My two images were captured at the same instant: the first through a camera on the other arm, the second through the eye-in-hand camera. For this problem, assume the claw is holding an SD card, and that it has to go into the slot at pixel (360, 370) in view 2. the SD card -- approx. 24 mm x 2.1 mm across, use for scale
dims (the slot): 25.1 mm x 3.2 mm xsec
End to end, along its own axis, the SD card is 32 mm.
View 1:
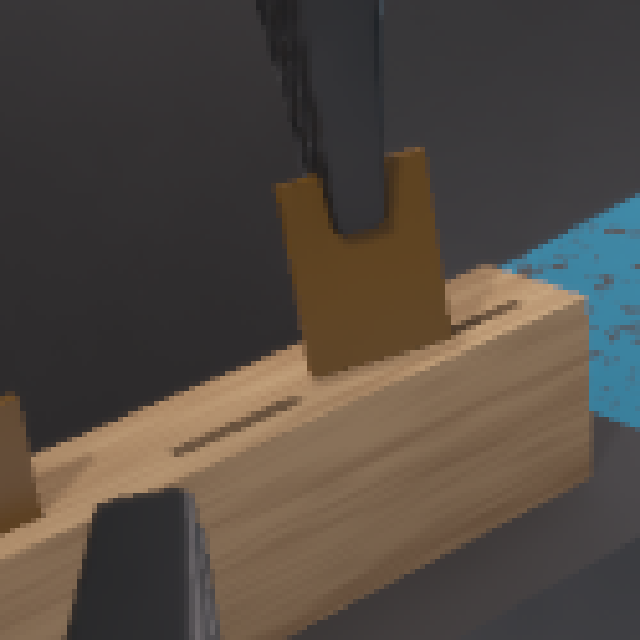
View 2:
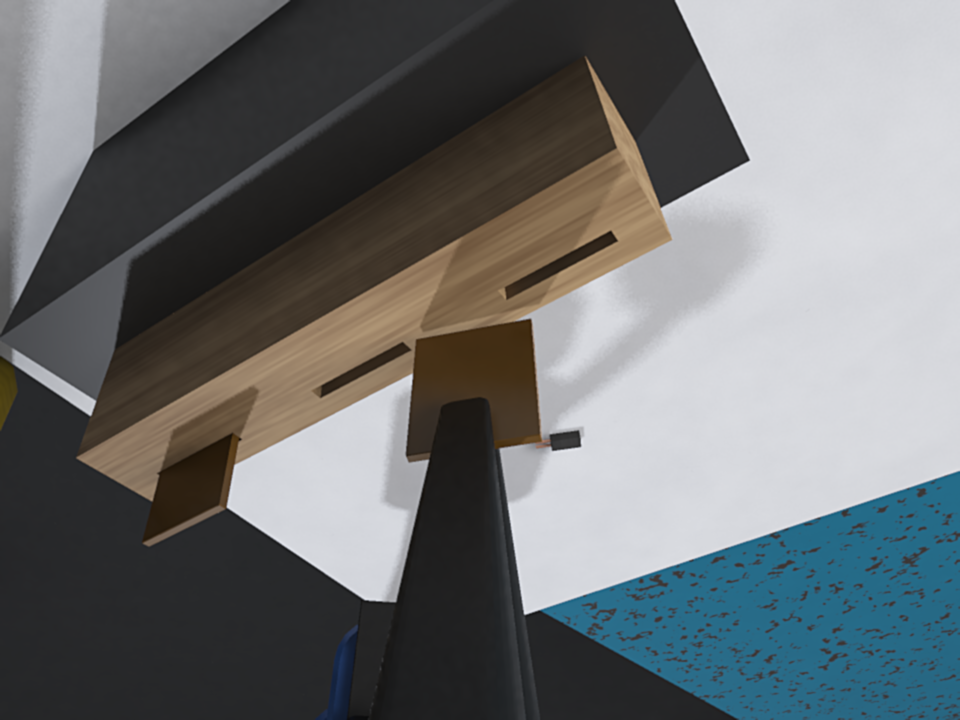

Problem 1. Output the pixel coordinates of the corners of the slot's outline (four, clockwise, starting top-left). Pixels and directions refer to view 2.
[310, 390], [402, 341], [411, 350], [320, 398]

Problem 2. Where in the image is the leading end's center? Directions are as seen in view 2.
[474, 332]

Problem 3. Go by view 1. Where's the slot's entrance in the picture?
[237, 425]

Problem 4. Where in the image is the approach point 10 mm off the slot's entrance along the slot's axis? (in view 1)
[230, 367]

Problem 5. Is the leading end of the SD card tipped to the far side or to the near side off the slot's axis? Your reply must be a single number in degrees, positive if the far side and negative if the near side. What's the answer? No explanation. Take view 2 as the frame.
4

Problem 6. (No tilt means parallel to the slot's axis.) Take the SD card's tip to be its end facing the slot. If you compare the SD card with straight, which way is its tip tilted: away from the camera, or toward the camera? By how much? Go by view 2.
Away from the camera, 4 degrees

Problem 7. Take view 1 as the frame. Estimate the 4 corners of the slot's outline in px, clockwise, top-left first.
[166, 451], [294, 395], [307, 400], [178, 457]

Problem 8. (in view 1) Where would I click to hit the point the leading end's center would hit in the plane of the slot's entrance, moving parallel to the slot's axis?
[382, 372]

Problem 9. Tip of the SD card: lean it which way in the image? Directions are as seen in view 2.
Left

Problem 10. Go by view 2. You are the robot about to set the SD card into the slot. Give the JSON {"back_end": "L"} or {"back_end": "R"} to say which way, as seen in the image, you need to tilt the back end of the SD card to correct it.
{"back_end": "R"}

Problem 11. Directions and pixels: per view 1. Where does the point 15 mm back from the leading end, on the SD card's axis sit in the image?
[366, 270]

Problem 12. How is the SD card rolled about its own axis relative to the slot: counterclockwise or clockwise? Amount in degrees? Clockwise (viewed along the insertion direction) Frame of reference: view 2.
20° clockwise

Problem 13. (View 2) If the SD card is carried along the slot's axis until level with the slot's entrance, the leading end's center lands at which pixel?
[473, 323]

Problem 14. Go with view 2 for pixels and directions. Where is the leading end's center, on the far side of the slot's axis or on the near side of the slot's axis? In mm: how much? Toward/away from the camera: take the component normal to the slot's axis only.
13.4 mm to the near side

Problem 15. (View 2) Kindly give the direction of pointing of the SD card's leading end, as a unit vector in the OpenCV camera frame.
[0.00, -0.66, 0.75]

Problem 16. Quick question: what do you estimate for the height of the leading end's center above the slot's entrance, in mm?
2.5

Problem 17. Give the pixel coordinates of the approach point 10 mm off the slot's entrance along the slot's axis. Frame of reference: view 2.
[358, 405]

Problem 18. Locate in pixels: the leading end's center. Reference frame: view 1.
[381, 357]

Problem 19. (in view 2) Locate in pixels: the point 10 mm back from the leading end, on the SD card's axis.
[474, 364]
